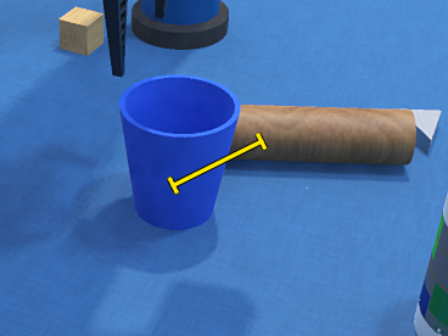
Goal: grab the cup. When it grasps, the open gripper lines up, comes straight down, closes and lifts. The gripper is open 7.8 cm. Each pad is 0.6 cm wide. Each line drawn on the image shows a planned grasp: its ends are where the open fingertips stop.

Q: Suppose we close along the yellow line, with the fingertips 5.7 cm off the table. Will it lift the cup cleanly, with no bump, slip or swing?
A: No.
